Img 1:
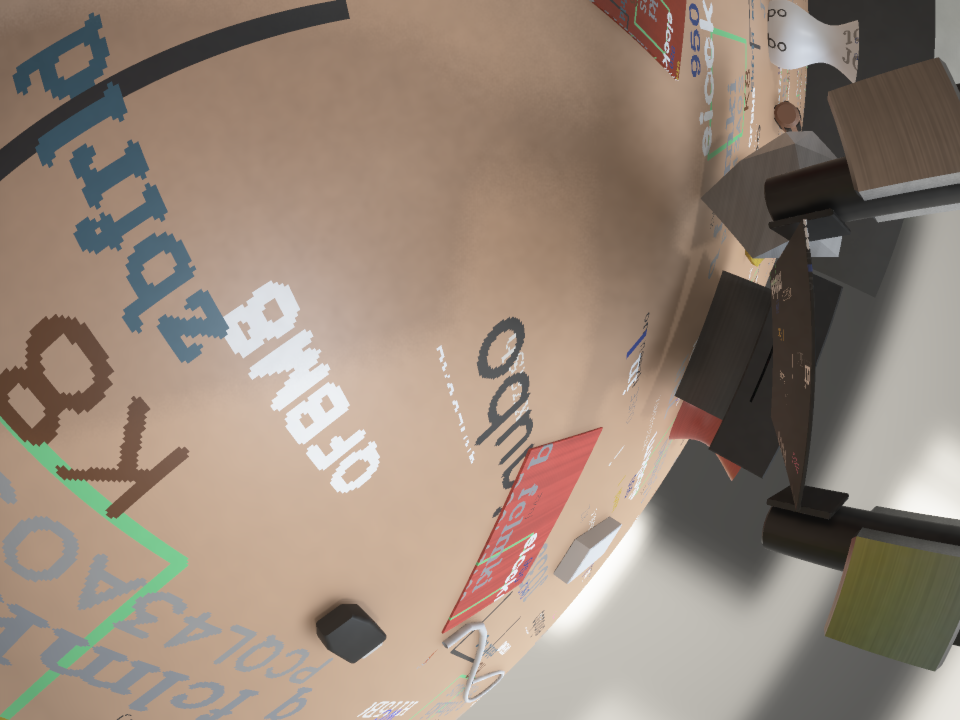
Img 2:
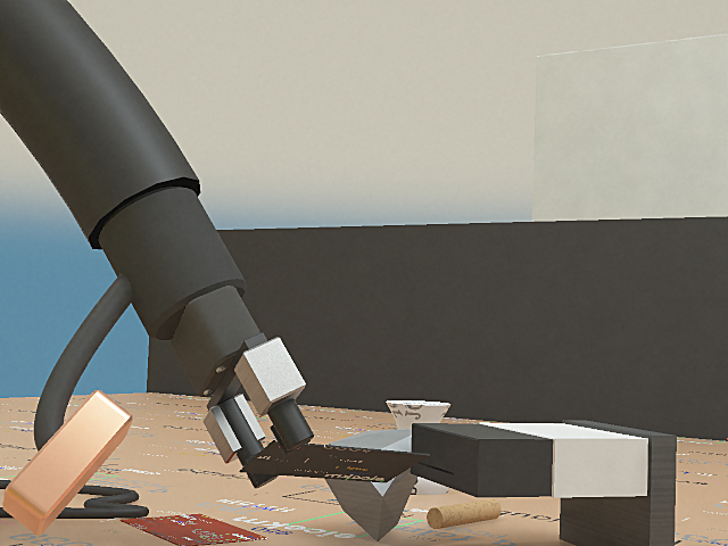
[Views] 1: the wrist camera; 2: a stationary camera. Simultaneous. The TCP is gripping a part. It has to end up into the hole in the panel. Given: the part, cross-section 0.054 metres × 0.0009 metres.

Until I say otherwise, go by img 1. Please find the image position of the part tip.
(773, 345)
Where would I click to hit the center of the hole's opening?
(775, 341)
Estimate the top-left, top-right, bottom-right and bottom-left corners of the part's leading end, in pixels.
(769, 276), (771, 276), (773, 412), (770, 412)
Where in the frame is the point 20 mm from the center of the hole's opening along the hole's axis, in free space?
(777, 339)
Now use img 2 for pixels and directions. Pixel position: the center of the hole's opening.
(433, 467)
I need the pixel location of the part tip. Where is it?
(407, 469)
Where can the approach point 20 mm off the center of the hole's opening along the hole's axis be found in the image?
(399, 467)
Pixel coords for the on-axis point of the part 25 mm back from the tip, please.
(364, 465)
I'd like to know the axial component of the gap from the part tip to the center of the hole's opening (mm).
16.1
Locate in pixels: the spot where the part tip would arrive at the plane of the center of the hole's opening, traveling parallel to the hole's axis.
(434, 468)
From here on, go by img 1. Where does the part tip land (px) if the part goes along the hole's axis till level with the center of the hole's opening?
(772, 346)
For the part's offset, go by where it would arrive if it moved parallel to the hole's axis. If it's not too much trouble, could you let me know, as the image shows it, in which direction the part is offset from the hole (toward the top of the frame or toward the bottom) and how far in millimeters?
Toward the bottom of the frame, 1.8 mm
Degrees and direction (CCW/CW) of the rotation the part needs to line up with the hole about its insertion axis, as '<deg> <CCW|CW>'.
23 CW
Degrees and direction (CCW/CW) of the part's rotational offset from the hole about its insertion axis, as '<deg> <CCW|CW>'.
23 CCW
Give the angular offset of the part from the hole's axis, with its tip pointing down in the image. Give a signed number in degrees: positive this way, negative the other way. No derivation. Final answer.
-5
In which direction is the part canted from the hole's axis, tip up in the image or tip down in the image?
Up
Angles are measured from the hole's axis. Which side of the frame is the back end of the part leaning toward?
Right
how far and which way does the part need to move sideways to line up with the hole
1.3 mm right
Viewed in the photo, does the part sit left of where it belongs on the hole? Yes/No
Yes
